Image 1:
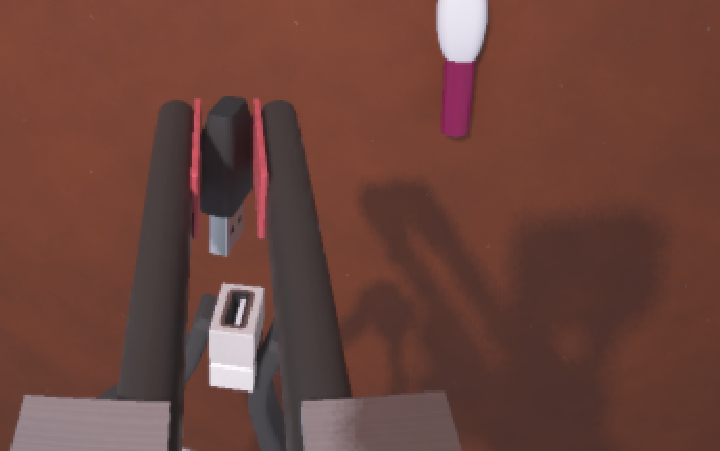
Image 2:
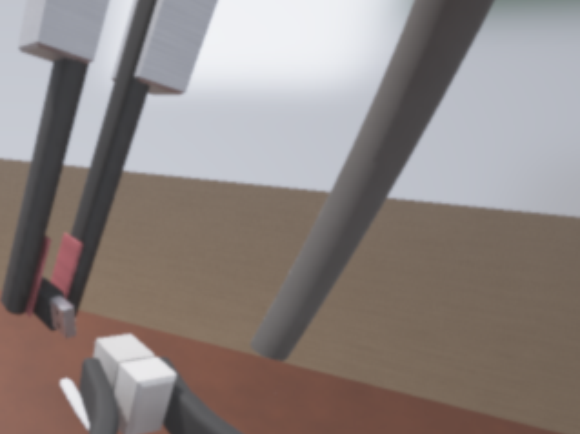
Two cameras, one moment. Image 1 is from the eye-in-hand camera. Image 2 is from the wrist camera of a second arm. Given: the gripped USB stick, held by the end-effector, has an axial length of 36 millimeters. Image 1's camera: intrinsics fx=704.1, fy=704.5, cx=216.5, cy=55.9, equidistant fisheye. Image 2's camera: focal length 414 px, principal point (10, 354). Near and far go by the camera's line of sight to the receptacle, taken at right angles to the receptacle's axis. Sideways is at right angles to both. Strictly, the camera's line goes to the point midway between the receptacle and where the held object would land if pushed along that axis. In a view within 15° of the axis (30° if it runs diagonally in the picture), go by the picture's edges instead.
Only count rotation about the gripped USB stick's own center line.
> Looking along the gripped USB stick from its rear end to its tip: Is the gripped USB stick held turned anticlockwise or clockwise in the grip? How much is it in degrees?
22° clockwise
